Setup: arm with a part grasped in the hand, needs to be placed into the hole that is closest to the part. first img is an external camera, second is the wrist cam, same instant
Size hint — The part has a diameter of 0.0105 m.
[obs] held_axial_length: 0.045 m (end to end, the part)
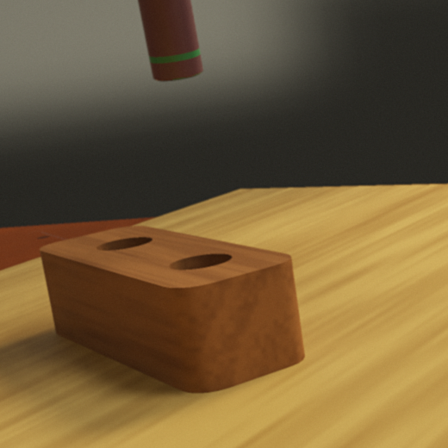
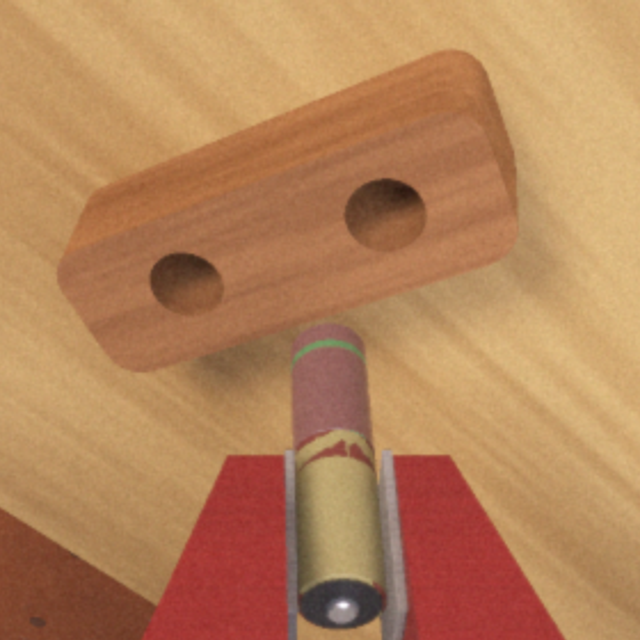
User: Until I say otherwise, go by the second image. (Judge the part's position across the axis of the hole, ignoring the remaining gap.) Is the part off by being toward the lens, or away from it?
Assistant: Toward the lens, 1.3 mm.
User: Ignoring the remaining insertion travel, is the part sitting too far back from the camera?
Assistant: No.
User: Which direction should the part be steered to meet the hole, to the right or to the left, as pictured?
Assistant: It should be steered to the right.
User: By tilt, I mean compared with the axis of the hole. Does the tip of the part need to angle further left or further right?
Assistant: Further right
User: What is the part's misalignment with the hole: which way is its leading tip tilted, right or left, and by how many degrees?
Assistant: Left, 8 degrees
